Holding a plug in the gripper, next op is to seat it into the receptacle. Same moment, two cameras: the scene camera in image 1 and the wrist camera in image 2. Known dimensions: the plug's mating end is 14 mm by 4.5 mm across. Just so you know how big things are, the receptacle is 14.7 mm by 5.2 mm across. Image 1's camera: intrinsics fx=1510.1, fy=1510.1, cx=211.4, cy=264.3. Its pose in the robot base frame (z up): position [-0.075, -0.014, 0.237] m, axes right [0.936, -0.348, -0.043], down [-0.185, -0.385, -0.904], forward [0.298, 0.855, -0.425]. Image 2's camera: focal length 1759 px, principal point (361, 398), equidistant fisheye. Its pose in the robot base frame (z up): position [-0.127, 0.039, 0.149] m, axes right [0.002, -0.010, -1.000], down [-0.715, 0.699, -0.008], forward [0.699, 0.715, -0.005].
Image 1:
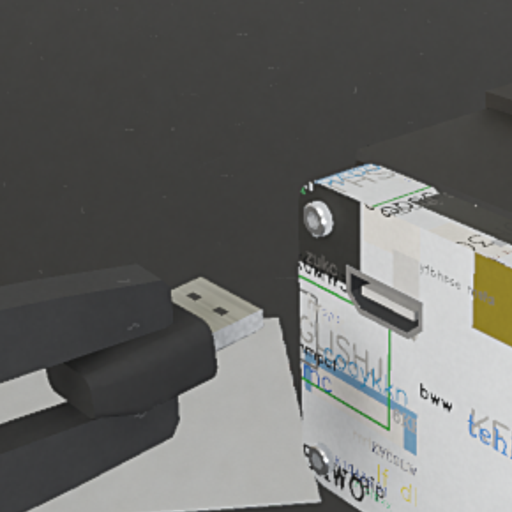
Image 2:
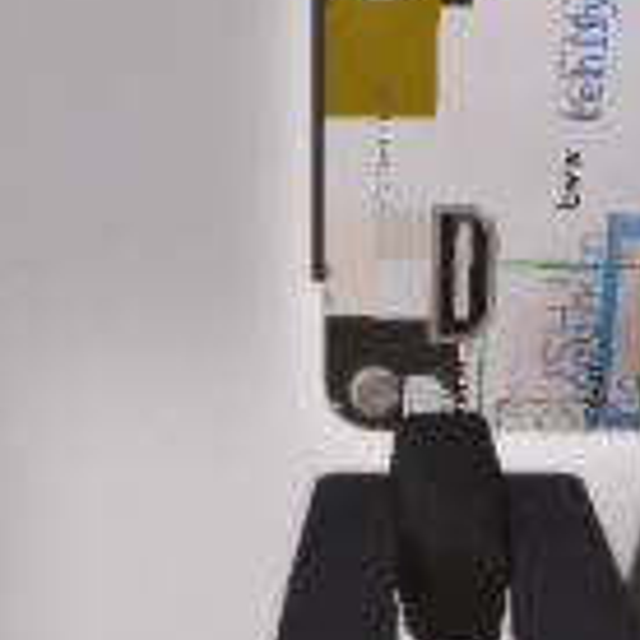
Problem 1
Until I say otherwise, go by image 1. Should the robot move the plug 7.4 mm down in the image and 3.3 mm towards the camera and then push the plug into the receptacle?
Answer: No. Tilt the plug's back end 5° up in the image and 2° towards the camera, pivoting on its tip. Then make that move, and push it straight in.
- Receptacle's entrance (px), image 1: (383, 304)
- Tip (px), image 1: (233, 306)
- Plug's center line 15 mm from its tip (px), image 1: (145, 348)
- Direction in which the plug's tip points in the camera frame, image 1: [0.80, -0.36, 0.48]
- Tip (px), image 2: (426, 437)
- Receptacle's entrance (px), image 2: (463, 275)
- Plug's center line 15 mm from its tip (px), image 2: (446, 522)
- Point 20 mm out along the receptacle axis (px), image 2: (473, 367)
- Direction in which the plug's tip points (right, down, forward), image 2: [-0.09, -0.49, 0.86]
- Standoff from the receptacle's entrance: 21.9 mm
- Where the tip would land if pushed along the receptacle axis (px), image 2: (420, 331)
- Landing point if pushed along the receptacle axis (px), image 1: (352, 262)
